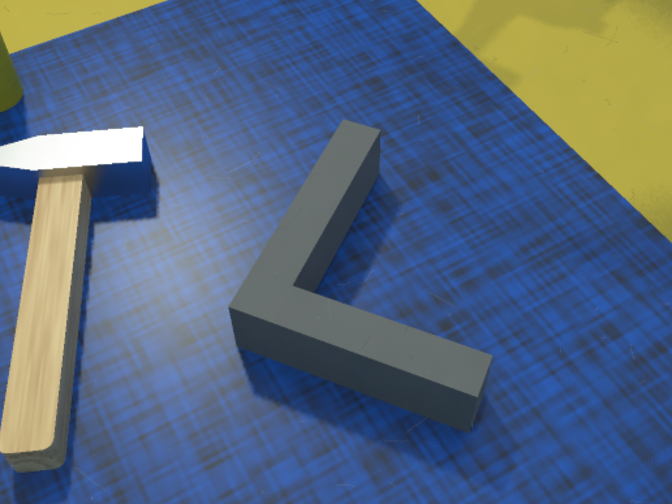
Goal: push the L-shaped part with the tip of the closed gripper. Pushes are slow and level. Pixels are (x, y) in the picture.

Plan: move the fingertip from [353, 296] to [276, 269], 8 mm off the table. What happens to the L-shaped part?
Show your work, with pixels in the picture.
In the picture, it goes mostly left.
The center of mass is at [338, 282]. Projected to the push's height, it's at [339, 292].
The push's line passes through the center of mass.
Pushing left, through the center of mass, slides it with almost no turn.
Answer: It slides along with almost no turn.
